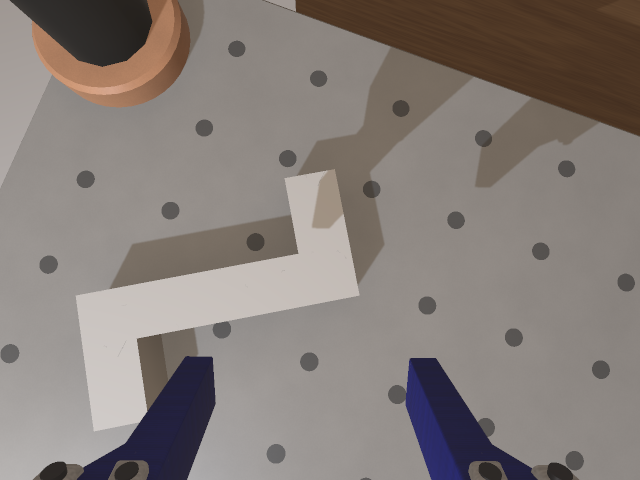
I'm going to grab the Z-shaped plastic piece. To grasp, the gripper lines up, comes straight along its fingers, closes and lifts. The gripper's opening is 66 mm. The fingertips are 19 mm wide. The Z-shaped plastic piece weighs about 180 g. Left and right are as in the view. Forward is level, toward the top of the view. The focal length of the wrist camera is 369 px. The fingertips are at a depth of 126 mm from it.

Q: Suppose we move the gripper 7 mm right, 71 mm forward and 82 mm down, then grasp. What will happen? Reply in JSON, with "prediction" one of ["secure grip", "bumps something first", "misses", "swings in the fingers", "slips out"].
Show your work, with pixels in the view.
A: Open fingertips: (267, 213) and (380, 214)
Their height above the table: 20 mm
Way in: clear.
The fingers overlap it by 15 mm from their tips.
Width at the pads: 32 mm
Once gripped, the pads press on it head-on.
Weight: about 180 g
Center of mass: (225, 293)
The pads can hold that.
Answer: {"prediction": "secure grip"}

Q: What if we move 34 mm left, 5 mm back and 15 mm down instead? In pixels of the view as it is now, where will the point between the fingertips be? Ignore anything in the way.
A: (221, 384)

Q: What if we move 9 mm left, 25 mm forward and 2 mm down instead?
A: (284, 308)

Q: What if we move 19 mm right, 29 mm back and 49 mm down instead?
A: (351, 413)

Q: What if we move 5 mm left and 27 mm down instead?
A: (300, 362)

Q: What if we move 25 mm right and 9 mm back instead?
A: (385, 409)

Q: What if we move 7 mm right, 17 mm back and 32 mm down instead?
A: (328, 400)

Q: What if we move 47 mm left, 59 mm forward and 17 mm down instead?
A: (194, 217)

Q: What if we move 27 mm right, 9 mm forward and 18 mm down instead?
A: (378, 344)
